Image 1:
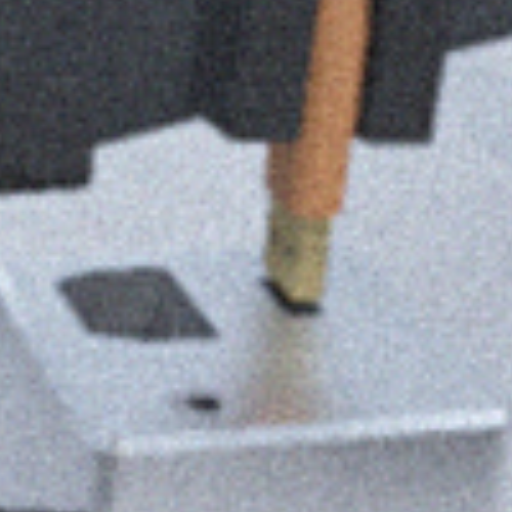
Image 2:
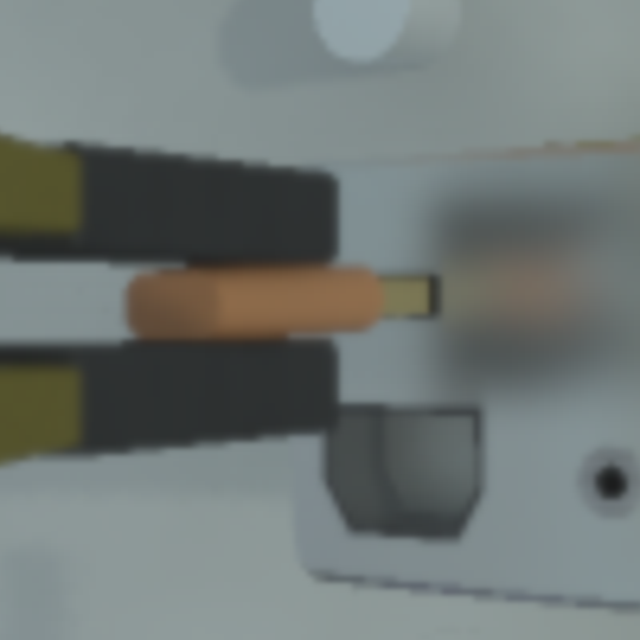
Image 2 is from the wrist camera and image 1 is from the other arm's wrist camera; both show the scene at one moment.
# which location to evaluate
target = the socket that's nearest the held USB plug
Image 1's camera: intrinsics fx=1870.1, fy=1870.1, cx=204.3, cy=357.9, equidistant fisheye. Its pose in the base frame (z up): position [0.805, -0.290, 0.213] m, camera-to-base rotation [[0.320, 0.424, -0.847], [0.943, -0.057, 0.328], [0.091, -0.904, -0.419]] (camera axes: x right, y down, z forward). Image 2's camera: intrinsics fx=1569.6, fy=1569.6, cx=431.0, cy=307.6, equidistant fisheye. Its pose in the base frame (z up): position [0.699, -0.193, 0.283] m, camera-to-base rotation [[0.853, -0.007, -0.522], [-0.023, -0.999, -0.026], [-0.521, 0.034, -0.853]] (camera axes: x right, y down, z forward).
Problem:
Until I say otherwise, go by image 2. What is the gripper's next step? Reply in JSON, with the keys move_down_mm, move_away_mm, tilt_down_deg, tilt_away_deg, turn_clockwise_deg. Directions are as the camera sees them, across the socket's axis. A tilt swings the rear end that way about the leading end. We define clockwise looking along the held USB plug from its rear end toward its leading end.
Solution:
{"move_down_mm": 0.0, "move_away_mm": -0.1, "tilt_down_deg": 0, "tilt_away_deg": 0, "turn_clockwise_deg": 0}
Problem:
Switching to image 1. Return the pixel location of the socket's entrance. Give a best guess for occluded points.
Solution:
(290, 296)
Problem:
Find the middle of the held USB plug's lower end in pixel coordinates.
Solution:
(291, 283)
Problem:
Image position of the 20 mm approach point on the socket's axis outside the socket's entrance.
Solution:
(307, 156)
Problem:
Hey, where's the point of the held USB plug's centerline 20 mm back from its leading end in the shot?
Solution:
(308, 143)
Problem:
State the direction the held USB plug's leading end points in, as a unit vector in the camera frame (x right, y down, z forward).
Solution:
[-0.09, 0.90, 0.42]
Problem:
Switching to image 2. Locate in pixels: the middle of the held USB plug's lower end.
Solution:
(388, 296)
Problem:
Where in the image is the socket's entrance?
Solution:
(396, 295)
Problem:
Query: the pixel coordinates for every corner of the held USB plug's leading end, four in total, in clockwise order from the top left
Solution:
(348, 279), (428, 277), (429, 313), (349, 314)
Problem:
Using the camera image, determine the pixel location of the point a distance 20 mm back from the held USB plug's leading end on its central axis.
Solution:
(293, 300)
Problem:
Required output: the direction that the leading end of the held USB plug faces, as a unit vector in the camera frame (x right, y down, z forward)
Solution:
[0.52, -0.03, 0.85]
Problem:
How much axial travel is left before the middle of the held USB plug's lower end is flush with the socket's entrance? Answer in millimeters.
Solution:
1.8 mm
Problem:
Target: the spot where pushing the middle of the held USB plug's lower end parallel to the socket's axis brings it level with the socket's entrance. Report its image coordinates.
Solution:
(396, 295)
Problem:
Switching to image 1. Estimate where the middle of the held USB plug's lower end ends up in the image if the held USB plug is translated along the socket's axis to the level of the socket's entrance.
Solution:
(290, 295)
